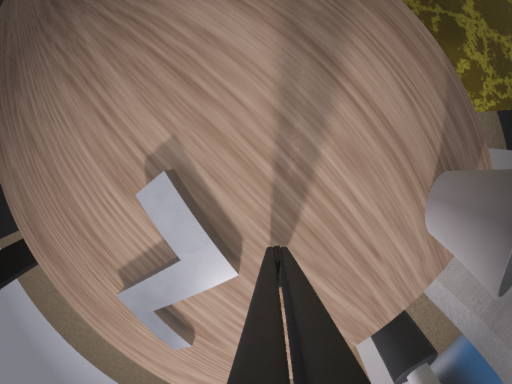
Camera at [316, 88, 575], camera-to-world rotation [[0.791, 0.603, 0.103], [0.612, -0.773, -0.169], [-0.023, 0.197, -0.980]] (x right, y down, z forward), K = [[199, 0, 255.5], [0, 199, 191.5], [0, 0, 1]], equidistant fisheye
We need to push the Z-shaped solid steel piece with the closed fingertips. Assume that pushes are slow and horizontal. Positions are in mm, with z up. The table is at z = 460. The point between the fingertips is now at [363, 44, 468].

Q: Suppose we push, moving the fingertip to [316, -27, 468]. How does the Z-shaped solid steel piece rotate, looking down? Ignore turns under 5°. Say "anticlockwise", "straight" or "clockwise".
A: straight
